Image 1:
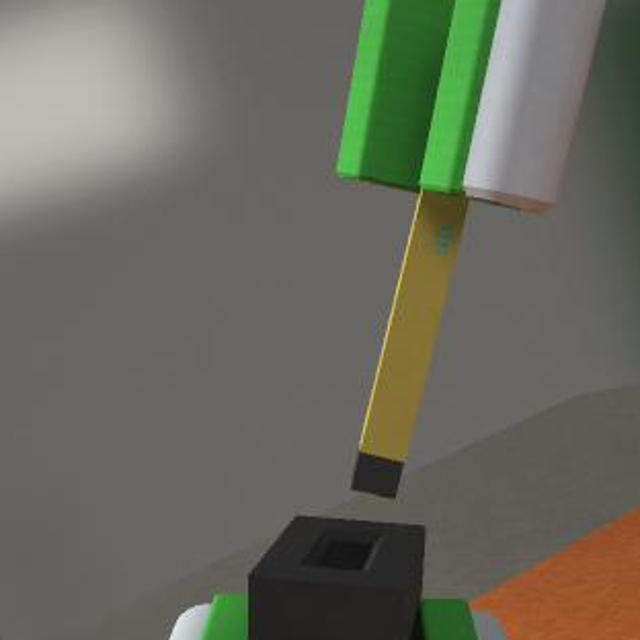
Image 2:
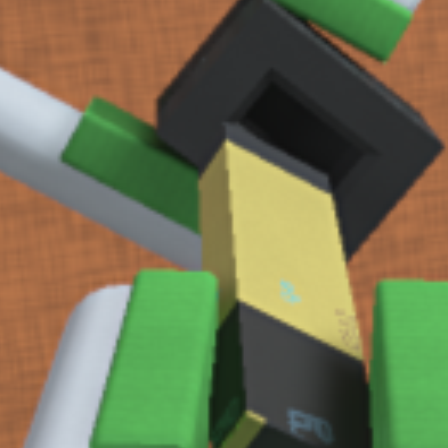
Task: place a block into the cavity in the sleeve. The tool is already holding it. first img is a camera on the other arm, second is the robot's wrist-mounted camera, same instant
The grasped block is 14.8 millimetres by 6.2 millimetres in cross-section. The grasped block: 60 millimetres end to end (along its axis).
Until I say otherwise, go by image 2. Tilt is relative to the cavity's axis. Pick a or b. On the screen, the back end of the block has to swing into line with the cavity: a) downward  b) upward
b

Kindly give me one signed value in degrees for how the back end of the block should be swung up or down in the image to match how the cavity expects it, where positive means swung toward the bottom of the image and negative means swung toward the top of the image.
-13°

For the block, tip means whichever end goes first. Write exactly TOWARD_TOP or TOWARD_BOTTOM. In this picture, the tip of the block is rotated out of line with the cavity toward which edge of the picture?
TOWARD_TOP

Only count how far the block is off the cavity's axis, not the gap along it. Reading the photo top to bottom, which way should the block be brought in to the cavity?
Toward the top

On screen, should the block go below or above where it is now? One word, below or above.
above

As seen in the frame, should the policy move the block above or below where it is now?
Above

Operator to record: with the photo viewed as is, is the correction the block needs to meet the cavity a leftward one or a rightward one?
Rightward

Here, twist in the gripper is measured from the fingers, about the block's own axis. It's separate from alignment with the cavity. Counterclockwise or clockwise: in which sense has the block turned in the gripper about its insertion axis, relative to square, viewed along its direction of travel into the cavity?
Clockwise

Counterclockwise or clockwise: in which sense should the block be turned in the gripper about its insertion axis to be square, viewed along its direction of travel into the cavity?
Counterclockwise

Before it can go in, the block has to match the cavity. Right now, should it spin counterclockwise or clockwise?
clockwise

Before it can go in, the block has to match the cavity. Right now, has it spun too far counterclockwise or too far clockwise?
counterclockwise

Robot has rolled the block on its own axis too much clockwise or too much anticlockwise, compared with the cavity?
anticlockwise
